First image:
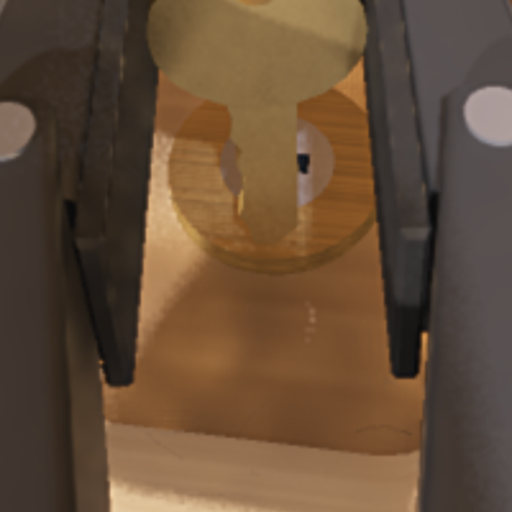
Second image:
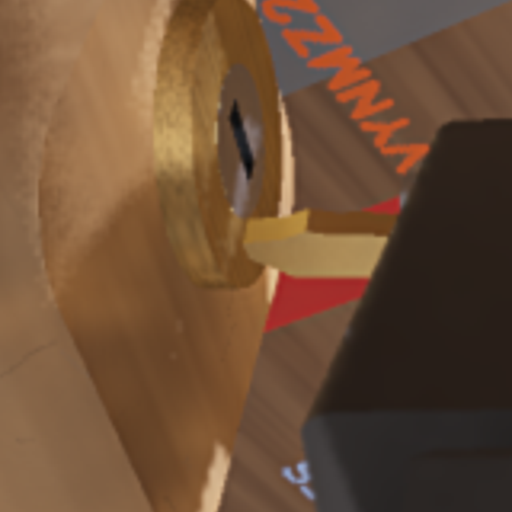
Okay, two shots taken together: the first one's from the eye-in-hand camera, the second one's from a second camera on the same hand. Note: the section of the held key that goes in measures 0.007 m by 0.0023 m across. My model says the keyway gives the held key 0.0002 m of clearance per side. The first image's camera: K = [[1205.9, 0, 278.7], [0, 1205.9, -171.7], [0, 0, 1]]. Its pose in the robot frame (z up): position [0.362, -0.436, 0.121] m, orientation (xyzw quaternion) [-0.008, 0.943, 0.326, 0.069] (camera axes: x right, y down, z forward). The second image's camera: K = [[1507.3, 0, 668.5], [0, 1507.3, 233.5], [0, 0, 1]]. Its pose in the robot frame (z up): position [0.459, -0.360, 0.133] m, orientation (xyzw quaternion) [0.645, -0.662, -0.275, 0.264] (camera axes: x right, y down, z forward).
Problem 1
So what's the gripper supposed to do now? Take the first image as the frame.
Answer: Turn the held key 9 degrees clockwise, as seen from its rear end. Shift the held key 1.8 mm to the right and 11.2 mm away from the viewer. Then slide it straight in.
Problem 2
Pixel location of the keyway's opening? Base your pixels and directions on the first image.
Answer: [277, 161]
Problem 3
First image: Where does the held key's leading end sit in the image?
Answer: [264, 234]
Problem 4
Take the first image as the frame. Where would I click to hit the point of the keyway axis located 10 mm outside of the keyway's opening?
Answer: [274, 104]
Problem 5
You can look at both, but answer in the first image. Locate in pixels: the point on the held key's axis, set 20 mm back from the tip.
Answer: [260, 111]
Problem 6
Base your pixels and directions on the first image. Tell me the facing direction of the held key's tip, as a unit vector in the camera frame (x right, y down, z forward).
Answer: [0.01, 0.79, 0.62]
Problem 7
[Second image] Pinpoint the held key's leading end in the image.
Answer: [248, 239]
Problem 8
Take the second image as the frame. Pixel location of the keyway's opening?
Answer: [241, 141]
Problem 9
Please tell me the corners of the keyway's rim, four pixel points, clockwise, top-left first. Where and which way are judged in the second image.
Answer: [234, 96], [254, 163], [248, 184], [227, 117]
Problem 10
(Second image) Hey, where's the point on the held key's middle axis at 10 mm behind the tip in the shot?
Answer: [376, 238]
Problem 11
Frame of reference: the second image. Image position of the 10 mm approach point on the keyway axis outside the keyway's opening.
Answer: [360, 138]
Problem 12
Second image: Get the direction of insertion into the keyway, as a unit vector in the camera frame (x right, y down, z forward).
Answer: [-1.00, 0.02, 0.02]
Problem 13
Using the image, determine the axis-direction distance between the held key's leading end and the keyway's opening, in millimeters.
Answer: 2.8 mm
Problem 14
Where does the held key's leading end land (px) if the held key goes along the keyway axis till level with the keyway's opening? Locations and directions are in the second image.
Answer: [212, 240]
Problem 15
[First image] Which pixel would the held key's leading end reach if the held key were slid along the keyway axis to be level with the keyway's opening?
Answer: [265, 250]
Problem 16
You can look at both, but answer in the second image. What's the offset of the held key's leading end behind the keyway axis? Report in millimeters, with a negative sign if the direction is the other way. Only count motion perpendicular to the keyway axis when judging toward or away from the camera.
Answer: -8.1
